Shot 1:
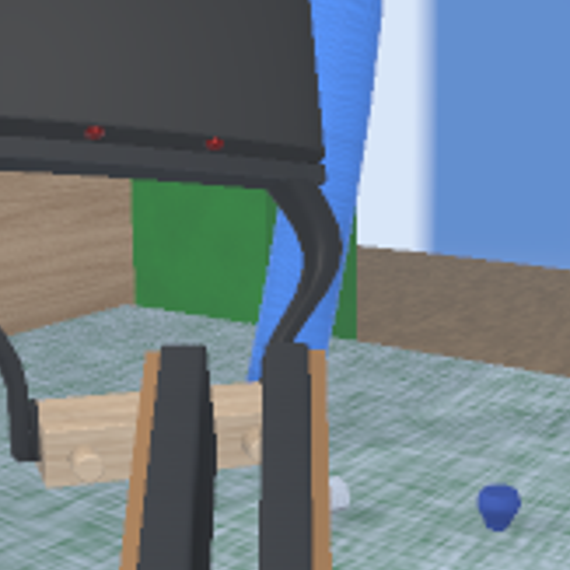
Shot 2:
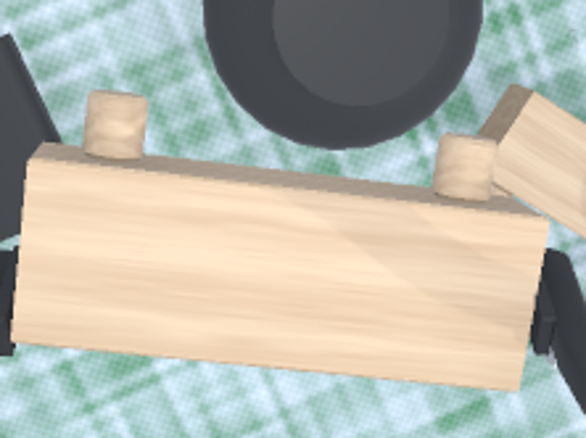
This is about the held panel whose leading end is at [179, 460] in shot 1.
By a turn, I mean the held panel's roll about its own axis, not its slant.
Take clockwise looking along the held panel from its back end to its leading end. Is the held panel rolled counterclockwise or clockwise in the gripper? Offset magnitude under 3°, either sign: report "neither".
Clockwise
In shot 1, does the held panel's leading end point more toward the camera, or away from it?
Toward
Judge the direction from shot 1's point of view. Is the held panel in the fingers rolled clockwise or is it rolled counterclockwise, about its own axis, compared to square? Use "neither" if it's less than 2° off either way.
Counterclockwise
